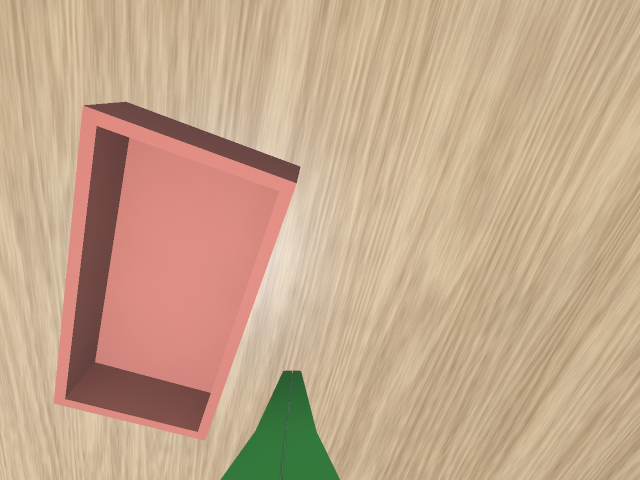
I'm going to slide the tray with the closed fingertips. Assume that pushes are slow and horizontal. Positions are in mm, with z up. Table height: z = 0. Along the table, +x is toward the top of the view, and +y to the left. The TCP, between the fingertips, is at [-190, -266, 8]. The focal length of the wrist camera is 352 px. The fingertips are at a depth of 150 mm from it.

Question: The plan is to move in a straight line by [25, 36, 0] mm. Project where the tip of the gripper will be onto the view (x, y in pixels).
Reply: [198, 325]

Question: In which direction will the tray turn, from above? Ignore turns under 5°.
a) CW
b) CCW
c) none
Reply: a
